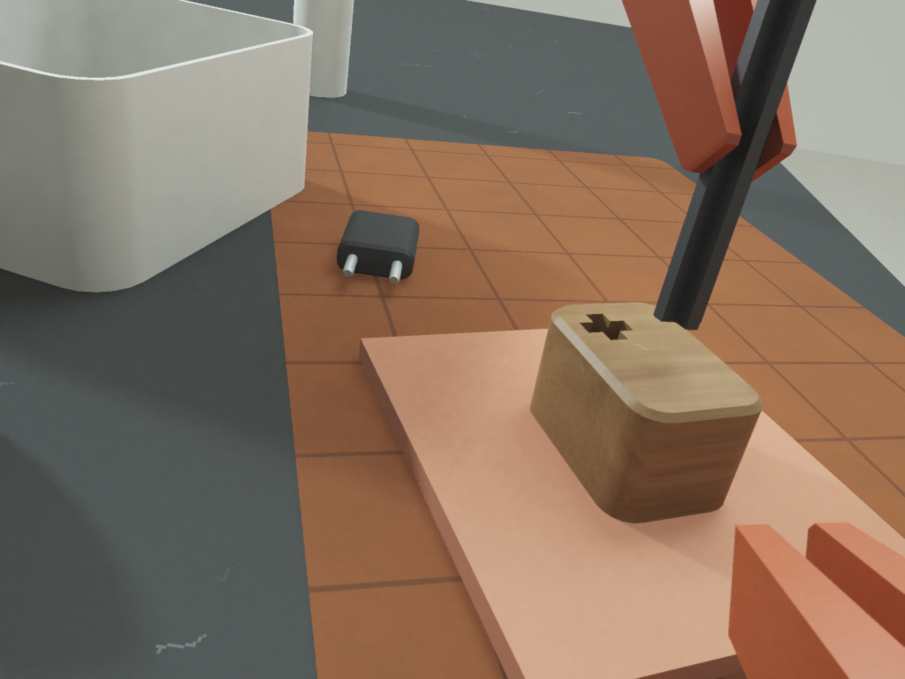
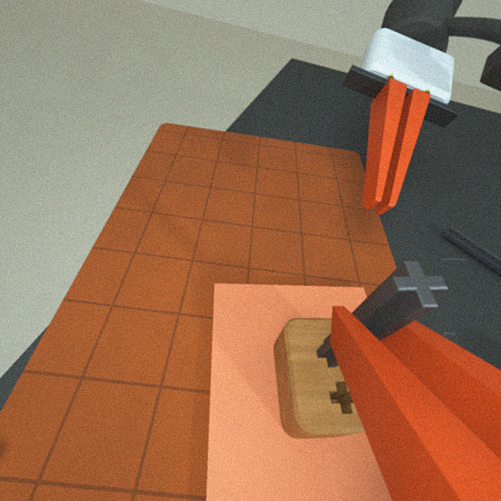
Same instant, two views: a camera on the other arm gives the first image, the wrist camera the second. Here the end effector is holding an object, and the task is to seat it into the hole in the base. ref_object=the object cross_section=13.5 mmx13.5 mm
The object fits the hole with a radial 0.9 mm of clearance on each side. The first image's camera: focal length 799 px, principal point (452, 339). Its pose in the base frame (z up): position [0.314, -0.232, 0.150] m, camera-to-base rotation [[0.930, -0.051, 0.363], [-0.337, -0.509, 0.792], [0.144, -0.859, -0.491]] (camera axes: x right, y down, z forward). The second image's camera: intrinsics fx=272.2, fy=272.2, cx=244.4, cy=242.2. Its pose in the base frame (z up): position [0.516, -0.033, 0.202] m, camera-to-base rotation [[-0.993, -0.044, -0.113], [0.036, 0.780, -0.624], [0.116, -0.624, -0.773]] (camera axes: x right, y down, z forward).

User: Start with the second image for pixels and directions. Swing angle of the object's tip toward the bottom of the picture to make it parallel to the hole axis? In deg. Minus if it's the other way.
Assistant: 5.3

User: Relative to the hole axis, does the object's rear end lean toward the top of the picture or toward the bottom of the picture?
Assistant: Down

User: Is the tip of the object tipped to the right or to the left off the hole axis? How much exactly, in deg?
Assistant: 5.7° right

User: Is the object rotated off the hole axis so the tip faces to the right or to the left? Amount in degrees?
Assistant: 5.7° right

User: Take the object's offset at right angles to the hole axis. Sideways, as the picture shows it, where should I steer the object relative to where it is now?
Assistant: Further right

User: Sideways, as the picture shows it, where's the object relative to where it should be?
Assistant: Too far left

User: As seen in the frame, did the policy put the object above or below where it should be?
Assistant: Above
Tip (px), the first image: (676, 320)
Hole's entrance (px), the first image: (606, 326)
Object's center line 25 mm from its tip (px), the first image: (706, 234)
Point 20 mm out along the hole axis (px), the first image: (623, 265)
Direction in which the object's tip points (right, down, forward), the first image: [-0.21, 0.90, 0.38]
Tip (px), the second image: (329, 353)
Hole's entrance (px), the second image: (343, 397)
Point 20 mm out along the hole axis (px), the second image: (360, 389)
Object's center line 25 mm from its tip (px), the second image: (343, 342)
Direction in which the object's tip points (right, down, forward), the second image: [-0.02, 0.55, 0.83]
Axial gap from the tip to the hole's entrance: 0.0122 m
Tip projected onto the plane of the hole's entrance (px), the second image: (321, 360)
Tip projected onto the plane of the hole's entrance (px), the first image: (664, 358)

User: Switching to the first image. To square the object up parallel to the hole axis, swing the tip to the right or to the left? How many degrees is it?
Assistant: 1.4° right

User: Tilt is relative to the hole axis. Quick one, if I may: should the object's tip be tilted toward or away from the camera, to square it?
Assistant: Away
